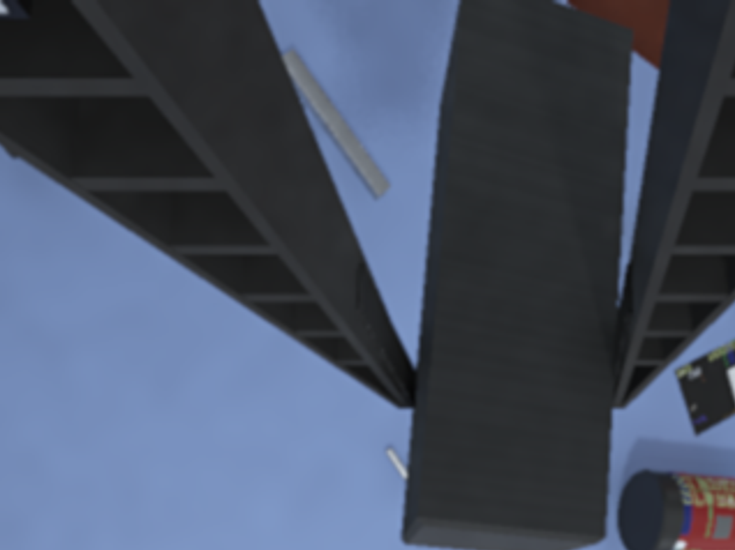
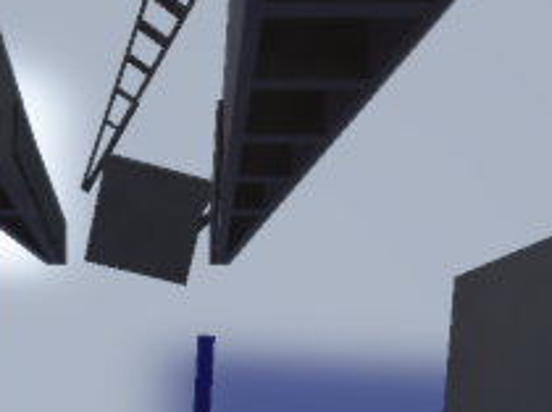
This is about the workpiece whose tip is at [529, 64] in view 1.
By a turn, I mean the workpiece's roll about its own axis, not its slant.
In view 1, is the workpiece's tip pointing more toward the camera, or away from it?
Away

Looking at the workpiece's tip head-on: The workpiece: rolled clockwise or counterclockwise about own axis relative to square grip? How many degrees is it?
18° counterclockwise

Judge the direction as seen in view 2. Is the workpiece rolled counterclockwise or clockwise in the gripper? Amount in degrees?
18° counterclockwise

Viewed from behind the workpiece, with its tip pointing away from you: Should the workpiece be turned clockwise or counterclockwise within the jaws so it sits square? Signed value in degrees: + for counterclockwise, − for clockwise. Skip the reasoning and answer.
18
